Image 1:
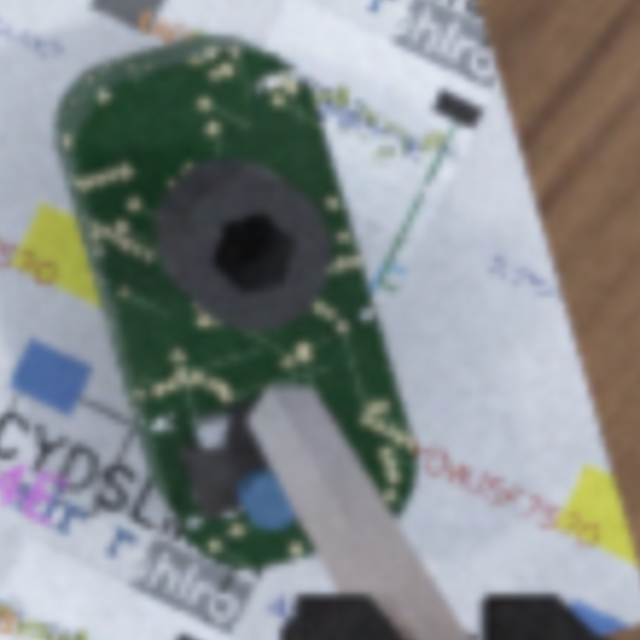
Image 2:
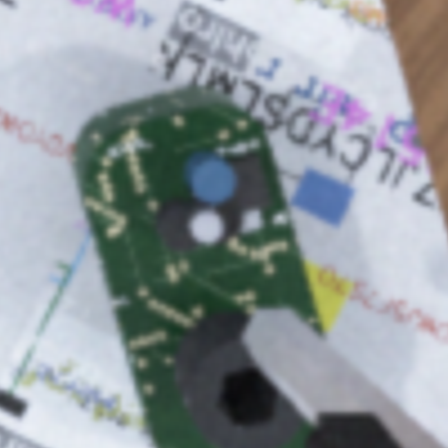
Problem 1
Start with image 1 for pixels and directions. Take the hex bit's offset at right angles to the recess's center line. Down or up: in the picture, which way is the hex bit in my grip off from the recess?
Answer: down
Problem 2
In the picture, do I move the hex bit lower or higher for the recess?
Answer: Move it higher in the picture.
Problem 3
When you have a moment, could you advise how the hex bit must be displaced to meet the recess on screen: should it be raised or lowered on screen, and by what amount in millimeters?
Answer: Raised, 13.2 mm
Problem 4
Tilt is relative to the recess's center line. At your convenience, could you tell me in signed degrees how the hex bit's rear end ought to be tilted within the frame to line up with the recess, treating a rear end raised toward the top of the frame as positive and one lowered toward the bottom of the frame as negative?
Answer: +4°
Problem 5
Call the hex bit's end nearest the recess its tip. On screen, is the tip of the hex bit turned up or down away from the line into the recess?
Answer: up
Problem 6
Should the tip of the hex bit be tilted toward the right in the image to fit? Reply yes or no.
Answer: no
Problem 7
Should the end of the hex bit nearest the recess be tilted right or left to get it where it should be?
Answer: left
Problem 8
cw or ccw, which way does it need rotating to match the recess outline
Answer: ccw
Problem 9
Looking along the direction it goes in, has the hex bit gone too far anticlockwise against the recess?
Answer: No
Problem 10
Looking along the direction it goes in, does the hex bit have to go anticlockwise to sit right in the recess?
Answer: Yes
